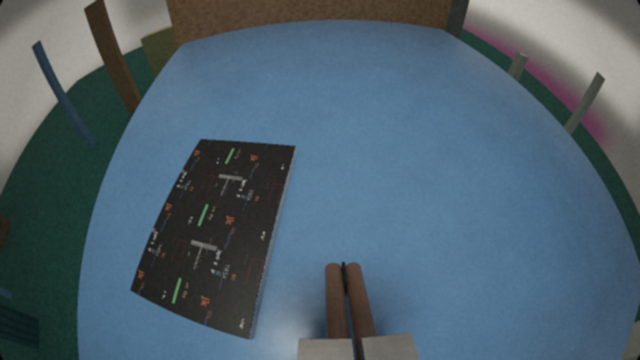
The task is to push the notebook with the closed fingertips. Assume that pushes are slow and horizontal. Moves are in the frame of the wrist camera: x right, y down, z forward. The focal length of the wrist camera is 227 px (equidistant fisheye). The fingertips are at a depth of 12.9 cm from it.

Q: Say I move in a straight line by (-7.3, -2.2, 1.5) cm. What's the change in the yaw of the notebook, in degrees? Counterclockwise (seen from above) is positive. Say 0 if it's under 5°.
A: 0
